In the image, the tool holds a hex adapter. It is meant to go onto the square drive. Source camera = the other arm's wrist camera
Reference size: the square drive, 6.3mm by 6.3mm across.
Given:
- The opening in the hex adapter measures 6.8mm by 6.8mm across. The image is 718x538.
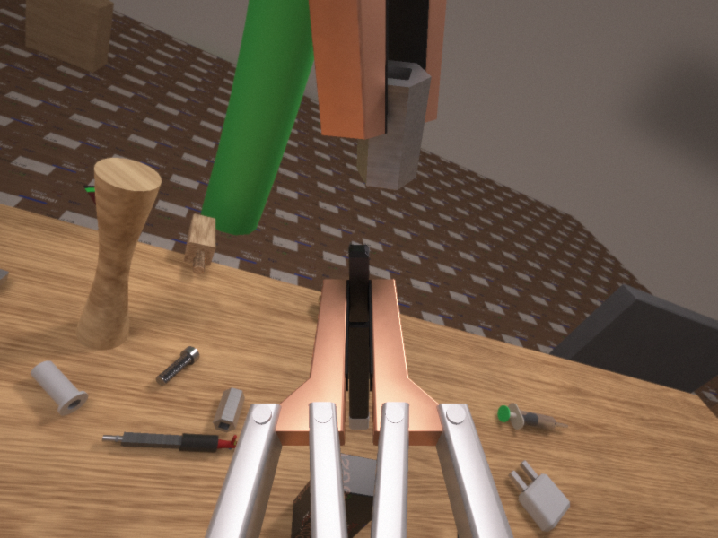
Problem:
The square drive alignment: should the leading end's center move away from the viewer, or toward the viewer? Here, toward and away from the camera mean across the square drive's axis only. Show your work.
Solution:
Leading end at [386, 174], square drive at [359, 248]
Gap along the axis ≈ 26.1 mm
Pushed straight on, it lands at [382, 257]
Its miss has a component of 8.5 px toward the viewer
Scale that way ≈ 1.81 px/mm
Offset = 8.5 / 1.81 = 4.7 mm
=> away
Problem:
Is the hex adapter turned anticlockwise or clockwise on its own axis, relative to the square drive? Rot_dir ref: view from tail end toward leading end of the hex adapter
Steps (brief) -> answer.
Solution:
Across its leading end, its midline runs from [358, 170] to [414, 178]
Matched to the square drive, that would run from [357, 173] to [414, 174]
So it's rolled about 12° clockwise
=> clockwise
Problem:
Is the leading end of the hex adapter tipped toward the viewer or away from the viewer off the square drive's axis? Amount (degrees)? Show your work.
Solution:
If it were straight, the hex adapter would be seen about 68° from end-on
It's seen about 57° from end-on
Its tail end leans 68 - 57 = 11° toward the viewer, so its leading end points away from the viewer
=> away, 11°
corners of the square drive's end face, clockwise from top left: [350, 243], [367, 243], [367, 252], [350, 252]
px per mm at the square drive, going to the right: 3.3
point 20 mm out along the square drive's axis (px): [359, 187]
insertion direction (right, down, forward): [0.00, 0.81, 0.58]
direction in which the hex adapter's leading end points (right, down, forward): [-0.03, 0.69, 0.72]
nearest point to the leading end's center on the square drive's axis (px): [359, 166]
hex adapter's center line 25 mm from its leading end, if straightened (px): [390, 68]
